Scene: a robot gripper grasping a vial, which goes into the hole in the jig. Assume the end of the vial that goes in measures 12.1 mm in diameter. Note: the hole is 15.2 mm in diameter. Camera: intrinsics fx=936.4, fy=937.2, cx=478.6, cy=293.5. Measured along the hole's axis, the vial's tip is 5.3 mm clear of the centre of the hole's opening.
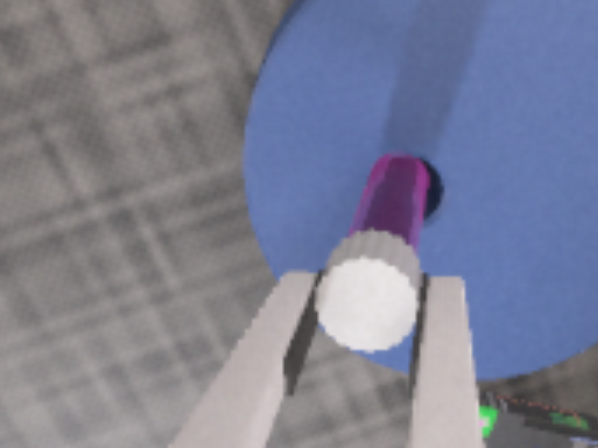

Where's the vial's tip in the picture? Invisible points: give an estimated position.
(399, 179)
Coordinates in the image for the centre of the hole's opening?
(409, 192)
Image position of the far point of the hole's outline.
(418, 224)
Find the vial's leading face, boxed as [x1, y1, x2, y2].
[373, 153, 425, 204]
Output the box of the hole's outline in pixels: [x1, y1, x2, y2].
[373, 158, 444, 225]
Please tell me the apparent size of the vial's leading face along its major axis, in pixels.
53 px
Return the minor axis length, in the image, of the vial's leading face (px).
50 px
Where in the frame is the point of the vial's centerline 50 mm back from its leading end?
(375, 273)
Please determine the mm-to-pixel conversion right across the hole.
4.7
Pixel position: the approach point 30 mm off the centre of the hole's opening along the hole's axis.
(424, 243)
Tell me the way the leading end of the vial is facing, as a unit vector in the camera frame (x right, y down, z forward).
[0.00, -0.41, 0.91]
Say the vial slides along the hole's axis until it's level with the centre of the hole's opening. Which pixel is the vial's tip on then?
(397, 171)
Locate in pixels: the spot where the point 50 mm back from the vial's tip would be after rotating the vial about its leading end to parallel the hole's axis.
(425, 273)
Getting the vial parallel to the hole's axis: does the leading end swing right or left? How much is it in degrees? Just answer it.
Left, 9°
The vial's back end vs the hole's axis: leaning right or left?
Left
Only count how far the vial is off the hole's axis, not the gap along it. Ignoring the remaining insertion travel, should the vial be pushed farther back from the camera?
Yes.
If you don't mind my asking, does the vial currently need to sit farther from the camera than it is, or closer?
farther
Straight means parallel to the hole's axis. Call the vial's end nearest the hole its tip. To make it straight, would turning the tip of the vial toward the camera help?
Yes
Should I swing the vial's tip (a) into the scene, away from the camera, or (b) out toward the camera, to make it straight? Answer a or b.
b
